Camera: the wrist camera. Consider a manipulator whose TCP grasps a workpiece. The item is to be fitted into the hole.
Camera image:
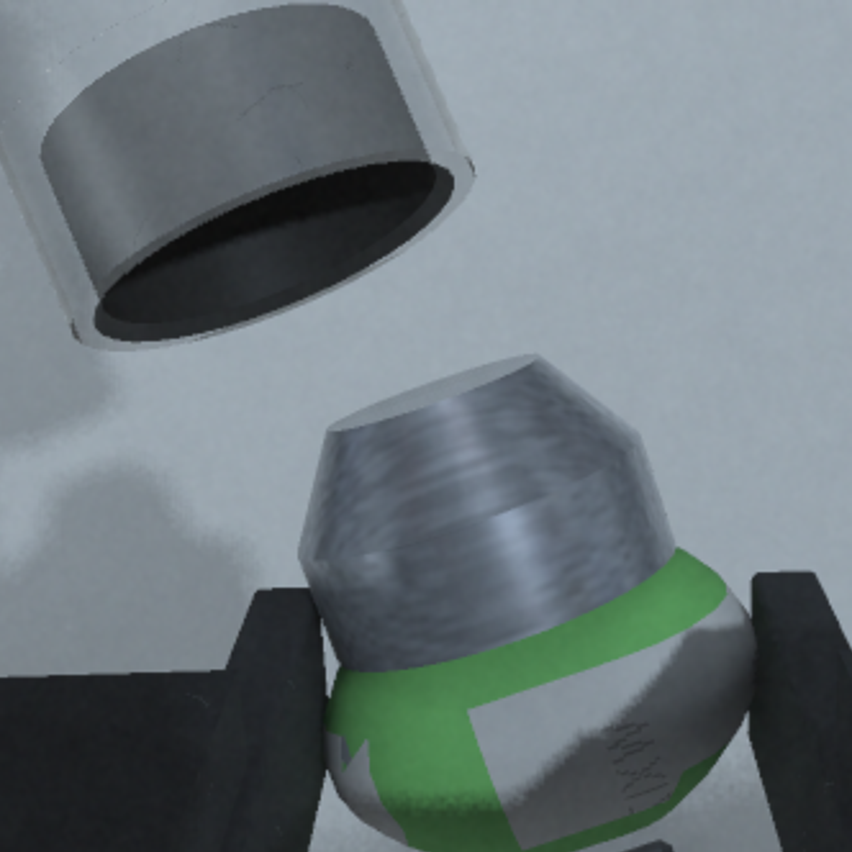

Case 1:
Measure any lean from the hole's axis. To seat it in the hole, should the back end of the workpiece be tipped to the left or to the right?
right
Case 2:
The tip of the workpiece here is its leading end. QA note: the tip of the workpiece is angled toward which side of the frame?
Right
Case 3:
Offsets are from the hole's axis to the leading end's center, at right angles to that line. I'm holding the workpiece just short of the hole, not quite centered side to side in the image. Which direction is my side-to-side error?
Rightward.
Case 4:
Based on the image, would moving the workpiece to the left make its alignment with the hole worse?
No
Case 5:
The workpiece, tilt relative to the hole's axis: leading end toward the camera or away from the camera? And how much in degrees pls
Toward, 15°
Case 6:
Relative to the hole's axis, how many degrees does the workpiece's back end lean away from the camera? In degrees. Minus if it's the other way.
15
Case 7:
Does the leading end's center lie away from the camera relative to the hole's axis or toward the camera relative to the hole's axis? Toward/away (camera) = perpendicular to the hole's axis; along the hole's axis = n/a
Toward
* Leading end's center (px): (432, 391)
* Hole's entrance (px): (277, 257)
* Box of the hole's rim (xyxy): [107, 168, 441, 335]
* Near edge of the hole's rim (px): (250, 206)
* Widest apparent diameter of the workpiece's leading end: 226 px
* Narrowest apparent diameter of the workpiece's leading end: 21 px
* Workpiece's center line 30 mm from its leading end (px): (575, 797)
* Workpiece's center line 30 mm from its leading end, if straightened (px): (613, 811)
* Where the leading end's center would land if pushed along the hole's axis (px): (349, 198)
